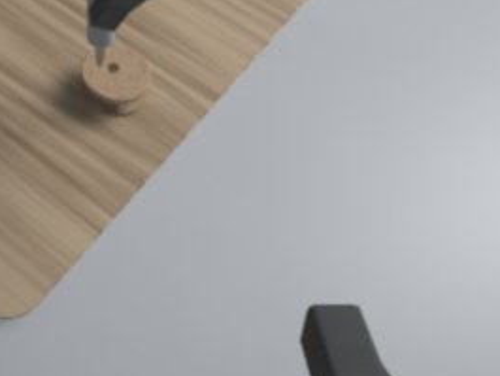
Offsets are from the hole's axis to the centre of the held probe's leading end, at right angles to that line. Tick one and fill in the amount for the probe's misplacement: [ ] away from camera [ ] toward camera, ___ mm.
Toward camera, 8.1 mm
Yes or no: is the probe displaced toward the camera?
Yes
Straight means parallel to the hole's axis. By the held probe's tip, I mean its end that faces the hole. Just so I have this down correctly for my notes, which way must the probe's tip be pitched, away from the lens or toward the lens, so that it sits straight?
Away
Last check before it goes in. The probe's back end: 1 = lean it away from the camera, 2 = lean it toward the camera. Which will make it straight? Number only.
2
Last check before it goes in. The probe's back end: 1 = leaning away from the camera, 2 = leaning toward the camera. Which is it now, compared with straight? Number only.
1
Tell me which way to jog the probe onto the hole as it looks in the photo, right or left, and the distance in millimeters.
Right, 4.7 millimeters
